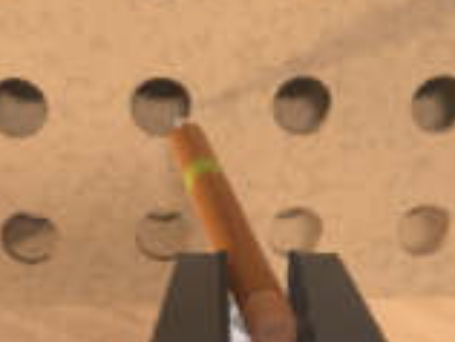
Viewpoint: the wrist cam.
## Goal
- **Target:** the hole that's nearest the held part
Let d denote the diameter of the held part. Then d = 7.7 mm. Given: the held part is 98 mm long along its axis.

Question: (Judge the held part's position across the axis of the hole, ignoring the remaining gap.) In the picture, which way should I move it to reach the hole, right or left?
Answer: left
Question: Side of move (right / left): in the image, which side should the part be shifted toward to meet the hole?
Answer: Left
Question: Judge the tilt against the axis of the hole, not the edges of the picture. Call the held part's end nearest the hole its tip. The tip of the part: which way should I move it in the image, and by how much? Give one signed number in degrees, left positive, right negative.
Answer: -7°
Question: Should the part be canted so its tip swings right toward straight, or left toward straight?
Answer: Right
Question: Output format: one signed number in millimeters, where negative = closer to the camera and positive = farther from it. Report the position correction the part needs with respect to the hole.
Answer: -2.4
